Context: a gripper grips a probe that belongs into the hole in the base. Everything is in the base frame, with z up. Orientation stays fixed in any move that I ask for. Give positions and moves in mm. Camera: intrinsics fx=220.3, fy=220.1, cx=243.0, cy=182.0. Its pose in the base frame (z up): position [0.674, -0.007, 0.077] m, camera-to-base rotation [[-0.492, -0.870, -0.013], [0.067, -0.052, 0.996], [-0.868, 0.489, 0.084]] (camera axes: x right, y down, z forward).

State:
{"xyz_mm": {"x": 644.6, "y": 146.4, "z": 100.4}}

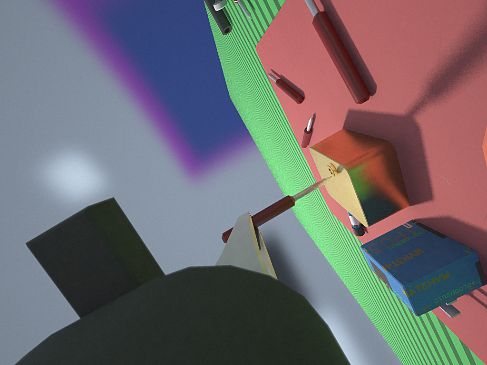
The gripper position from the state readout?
{"x": 644.6, "y": 146.4, "z": 100.4}
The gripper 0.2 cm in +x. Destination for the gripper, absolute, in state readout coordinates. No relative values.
{"x": 646.6, "y": 146.4, "z": 100.4}
